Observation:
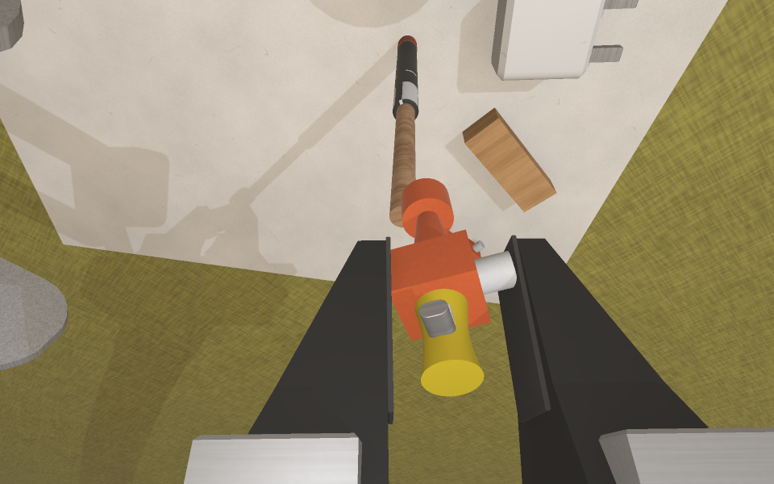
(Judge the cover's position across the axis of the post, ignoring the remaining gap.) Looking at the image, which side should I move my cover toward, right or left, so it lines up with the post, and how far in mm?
Left, 5.1 mm
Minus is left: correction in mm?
-5.1 mm
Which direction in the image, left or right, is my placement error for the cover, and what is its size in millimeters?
Right, 5.1 mm
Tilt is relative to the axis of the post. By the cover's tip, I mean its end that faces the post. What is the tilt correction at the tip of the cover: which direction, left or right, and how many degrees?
Right, 3.2°
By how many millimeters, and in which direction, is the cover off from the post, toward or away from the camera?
5.8 mm toward the camera
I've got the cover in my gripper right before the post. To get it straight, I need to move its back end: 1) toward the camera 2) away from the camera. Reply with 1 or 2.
2
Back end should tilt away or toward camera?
away
